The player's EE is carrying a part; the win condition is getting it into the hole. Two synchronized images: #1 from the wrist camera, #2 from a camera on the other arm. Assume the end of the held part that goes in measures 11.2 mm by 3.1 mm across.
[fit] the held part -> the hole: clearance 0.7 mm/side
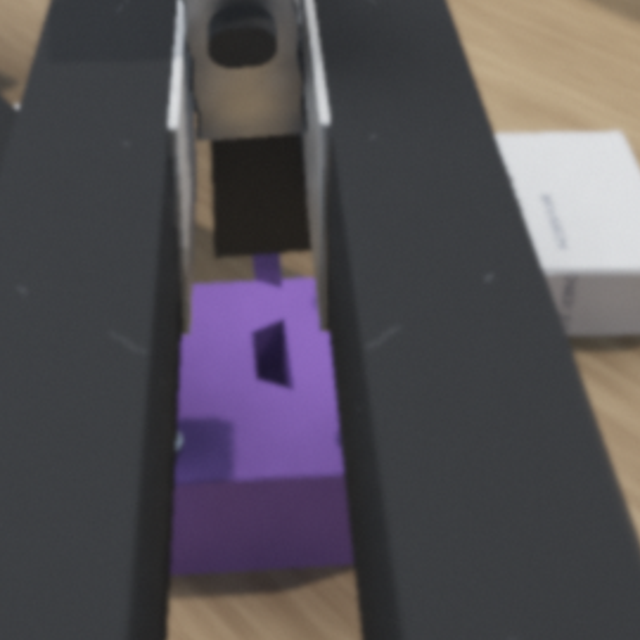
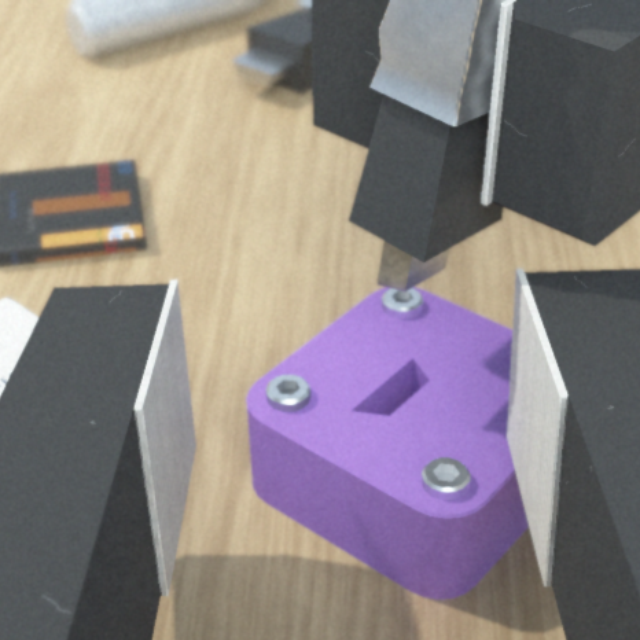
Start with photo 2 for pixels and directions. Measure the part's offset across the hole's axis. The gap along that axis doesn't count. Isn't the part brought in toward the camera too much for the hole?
No
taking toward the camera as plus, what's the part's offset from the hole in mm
-1.7 mm
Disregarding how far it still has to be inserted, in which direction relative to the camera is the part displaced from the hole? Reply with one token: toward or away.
away
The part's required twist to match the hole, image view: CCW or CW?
CCW
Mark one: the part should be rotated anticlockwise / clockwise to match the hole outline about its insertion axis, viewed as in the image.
anticlockwise
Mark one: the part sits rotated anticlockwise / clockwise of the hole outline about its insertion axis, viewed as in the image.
clockwise
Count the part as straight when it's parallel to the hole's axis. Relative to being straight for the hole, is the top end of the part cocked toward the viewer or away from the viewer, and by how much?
Away from the viewer, 3°
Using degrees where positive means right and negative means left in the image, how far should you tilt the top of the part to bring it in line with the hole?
-7°
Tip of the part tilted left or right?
Left
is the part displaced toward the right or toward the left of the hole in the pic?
toward the right
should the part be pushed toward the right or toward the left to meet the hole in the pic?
toward the left
